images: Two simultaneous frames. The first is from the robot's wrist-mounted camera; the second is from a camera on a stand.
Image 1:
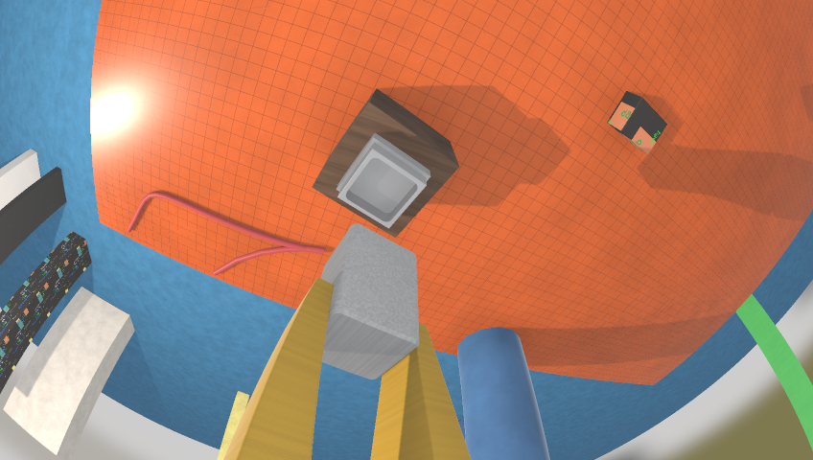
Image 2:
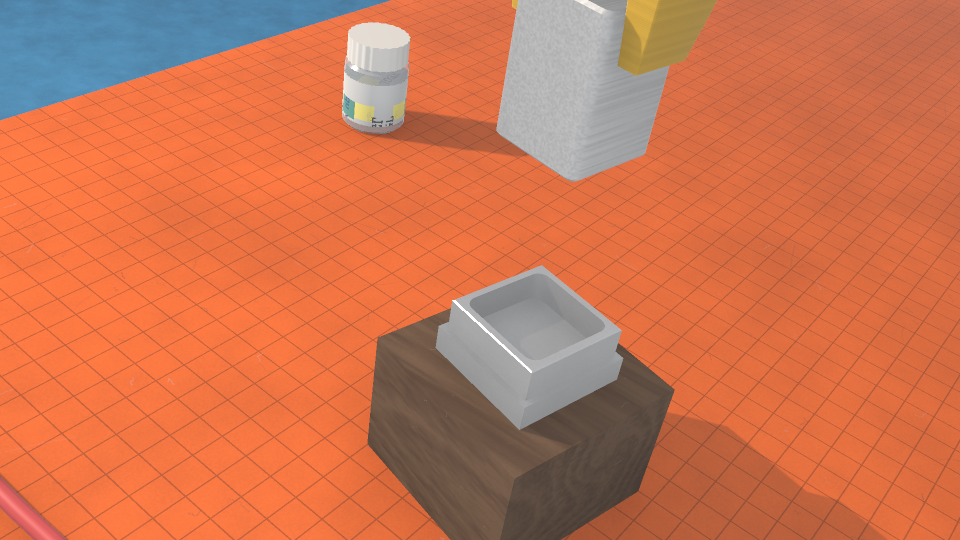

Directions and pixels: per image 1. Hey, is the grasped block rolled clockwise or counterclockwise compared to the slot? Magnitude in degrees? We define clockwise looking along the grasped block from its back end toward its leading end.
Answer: counterclockwise, 3°
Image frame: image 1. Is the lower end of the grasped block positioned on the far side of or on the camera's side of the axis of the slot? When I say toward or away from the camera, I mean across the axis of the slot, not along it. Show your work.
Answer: Image 1: leading end at (368, 261), slot at (381, 191)
Image 2: leading end at (570, 143), slot at (537, 314)
Let g be the gap along the axis, d the offset away from image 1's camera, and s the offset to the right in image 1
s ≈ -1.0 mm
In image 1 it looks 28.3 mm out along the axis: 0.47 g + 0.88 d + 0.01 s = 28.3
In image 2 it looks 43.8 mm out along the axis: 0.78 g - 0.61 d - 0.15 s = 43.8
Solving: g = 57.2 mm, d = 1.6 mm
=> far side
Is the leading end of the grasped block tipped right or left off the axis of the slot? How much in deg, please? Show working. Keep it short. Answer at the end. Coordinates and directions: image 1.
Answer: Leading end at (368, 261)
30 mm back along its center line: (361, 319)
If it were straight, that would be at (361, 319)
The difference has a component of 0.1 px right
At about 3.03 px/mm, that's 0.1 / 3.03 = 0.0 mm
Its back end leans asin(0.0 / 30) = 0° that way
=> 0°
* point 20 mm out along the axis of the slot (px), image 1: (378, 210)
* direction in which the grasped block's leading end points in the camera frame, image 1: [0.00, -0.57, 0.82]
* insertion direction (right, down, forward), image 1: [0.00, -0.57, 0.82]
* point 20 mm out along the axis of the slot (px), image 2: (549, 259)
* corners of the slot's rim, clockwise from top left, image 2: (464, 301), (541, 270), (610, 327), (532, 363)
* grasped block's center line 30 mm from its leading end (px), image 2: (595, 32)
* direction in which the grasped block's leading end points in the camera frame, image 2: [-0.14, 0.79, 0.60]
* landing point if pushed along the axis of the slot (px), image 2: (532, 316)
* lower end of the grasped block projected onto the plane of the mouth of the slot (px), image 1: (378, 193)
